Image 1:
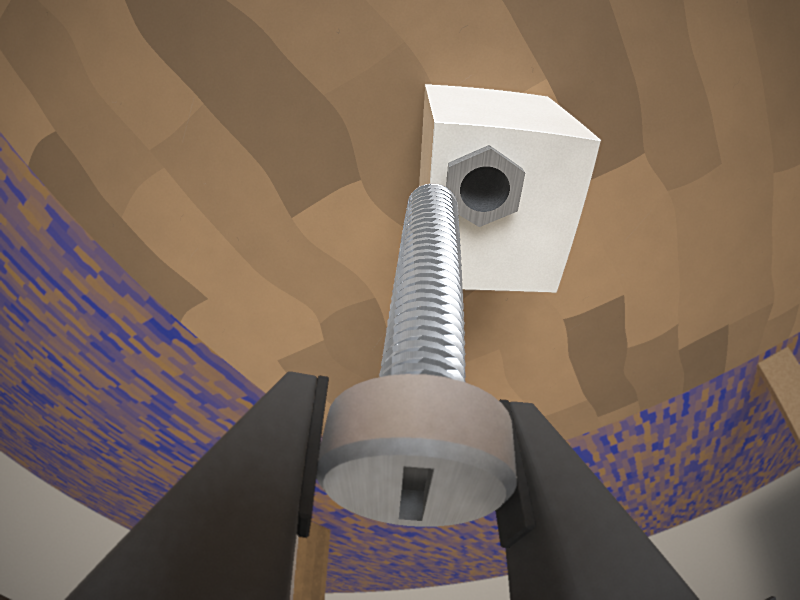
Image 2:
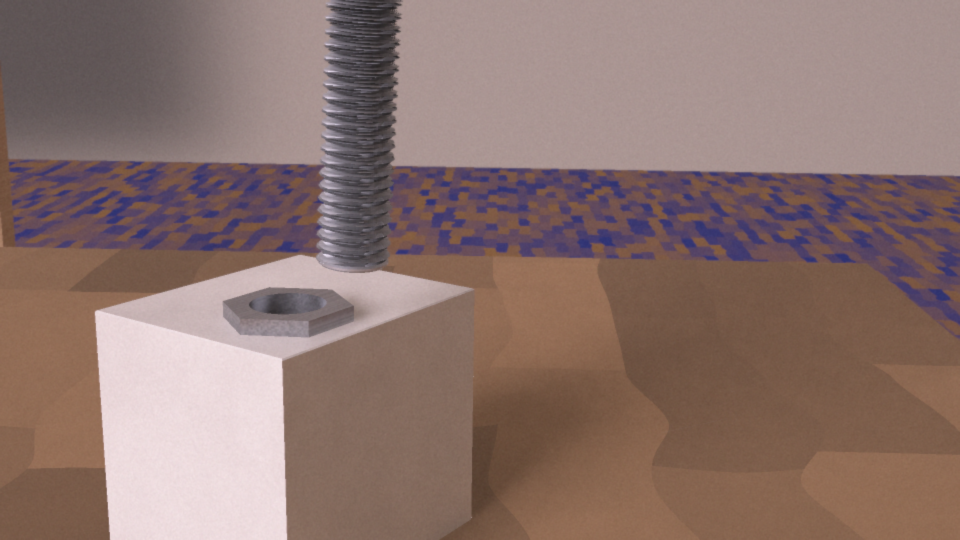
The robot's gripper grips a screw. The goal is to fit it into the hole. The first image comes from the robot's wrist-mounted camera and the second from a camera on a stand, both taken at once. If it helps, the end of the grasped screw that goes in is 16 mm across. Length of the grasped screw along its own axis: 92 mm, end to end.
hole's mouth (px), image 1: [485, 189]
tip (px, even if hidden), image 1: [432, 205]
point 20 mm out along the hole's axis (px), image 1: [495, 218]
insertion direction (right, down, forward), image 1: [0.01, -0.66, 0.76]
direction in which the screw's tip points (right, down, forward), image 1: [0.09, -0.64, 0.76]
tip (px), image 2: [352, 262]
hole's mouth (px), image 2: [287, 303]
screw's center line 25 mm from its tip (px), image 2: [357, 148]
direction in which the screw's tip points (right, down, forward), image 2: [-0.07, 0.95, 0.30]
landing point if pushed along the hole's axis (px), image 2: [353, 317]
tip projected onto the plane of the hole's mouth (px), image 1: [430, 188]
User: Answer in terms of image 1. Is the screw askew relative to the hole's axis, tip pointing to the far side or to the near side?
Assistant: far side
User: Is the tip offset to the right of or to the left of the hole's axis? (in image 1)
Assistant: left
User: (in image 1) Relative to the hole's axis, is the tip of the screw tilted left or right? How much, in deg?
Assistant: 4° right
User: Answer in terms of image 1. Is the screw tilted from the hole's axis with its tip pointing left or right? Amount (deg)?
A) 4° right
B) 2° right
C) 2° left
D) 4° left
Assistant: A
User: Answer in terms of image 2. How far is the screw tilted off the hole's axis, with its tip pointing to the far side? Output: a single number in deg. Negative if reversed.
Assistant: 4
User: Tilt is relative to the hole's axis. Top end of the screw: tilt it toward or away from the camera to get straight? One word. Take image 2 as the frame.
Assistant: away
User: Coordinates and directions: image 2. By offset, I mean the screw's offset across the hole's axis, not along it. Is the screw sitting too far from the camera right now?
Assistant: No
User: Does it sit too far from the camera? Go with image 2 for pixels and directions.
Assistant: No.
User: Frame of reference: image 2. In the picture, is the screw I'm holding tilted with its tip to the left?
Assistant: Yes
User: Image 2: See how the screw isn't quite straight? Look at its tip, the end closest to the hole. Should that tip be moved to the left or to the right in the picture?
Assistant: Right
